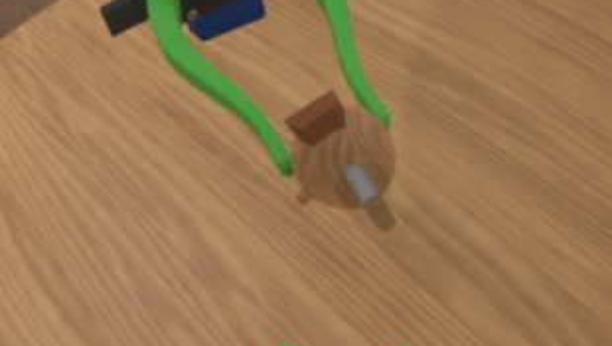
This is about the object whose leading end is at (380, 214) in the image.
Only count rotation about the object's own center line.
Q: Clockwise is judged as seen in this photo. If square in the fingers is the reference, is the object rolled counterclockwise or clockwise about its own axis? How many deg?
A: 16° counterclockwise

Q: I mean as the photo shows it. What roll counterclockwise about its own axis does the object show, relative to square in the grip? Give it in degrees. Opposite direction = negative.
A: 16

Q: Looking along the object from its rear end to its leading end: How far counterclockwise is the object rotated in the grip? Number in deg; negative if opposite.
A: -16

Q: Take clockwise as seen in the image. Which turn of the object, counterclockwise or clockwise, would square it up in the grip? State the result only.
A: Clockwise
